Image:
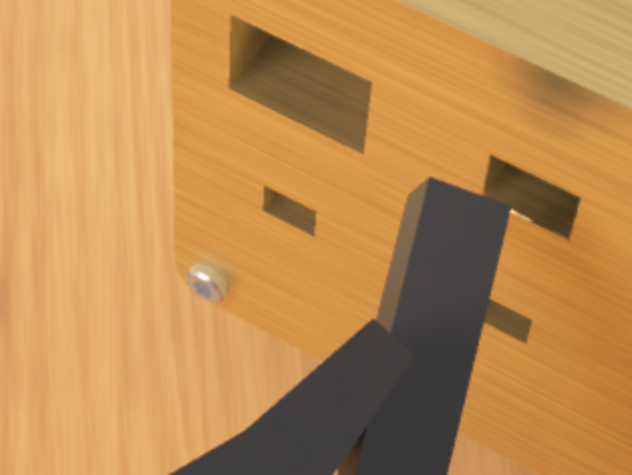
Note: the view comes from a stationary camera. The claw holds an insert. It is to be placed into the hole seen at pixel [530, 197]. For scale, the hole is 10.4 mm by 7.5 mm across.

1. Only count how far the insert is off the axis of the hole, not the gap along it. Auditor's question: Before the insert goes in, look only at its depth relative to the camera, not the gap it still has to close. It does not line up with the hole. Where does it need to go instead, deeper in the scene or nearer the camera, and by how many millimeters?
Deeper in the scene, 5.9 mm
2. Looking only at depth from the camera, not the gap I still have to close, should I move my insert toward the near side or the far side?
Toward the far side.
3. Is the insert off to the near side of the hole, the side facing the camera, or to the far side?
near
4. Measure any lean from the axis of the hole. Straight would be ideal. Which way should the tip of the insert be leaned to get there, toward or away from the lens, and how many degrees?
Away from the lens, 10°
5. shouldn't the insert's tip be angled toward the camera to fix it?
no
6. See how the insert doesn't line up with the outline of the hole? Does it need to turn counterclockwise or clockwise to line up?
counterclockwise
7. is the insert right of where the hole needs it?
no
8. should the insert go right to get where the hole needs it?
yes
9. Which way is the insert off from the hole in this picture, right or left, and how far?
Left, 5.9 mm
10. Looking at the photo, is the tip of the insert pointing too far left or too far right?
It's pointing too far left.
